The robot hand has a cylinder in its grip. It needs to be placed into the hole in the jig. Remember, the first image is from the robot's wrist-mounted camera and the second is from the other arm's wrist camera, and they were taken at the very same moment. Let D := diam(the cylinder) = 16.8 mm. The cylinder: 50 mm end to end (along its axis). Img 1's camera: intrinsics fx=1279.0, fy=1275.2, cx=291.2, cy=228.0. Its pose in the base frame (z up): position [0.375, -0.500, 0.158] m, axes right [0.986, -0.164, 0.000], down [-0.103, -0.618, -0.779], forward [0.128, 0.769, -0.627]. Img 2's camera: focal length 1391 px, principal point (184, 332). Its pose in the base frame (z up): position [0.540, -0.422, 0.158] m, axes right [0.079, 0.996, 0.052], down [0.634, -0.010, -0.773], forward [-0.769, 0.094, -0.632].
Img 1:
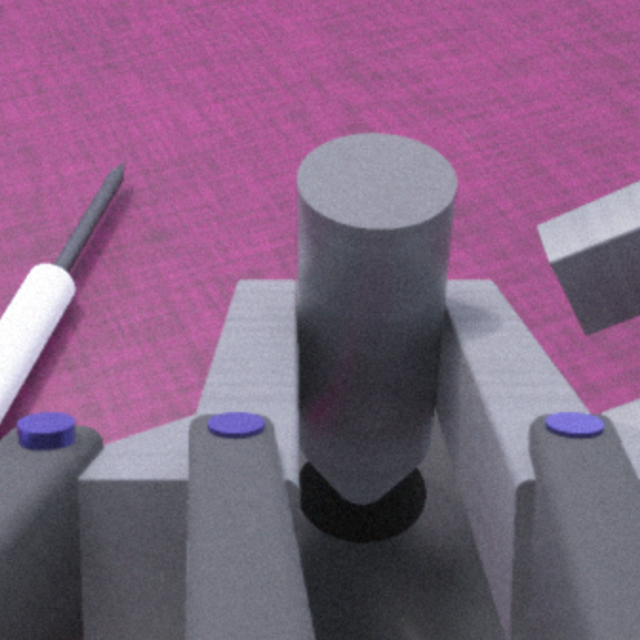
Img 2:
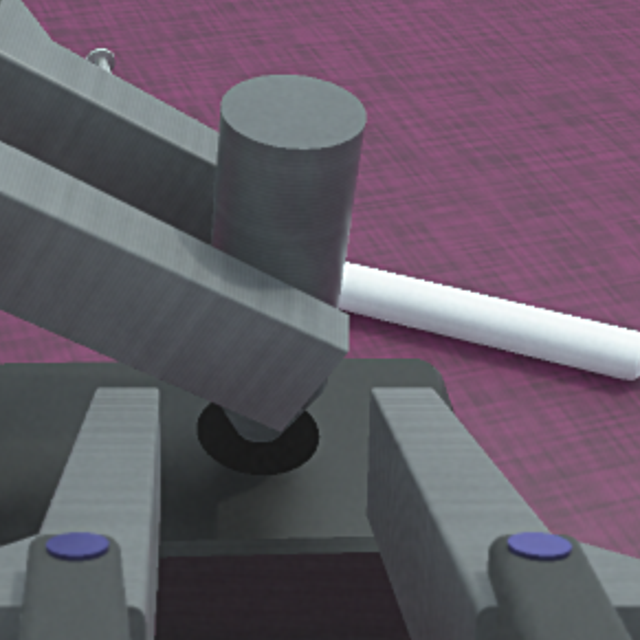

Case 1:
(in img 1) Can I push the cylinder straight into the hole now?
Yes. It's lined up and straight, so slide it straight in.
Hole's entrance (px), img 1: (360, 489)
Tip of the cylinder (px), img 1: (361, 484)
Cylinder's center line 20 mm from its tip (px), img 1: (366, 376)
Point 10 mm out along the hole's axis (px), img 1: (363, 437)
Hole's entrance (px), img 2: (258, 431)
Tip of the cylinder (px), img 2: (258, 426)
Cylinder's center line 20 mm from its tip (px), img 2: (271, 312)
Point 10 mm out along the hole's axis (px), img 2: (264, 376)
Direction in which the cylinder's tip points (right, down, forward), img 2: [-0.05, 0.77, 0.63]
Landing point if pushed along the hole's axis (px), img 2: (258, 431)
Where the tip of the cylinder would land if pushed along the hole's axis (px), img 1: (361, 489)
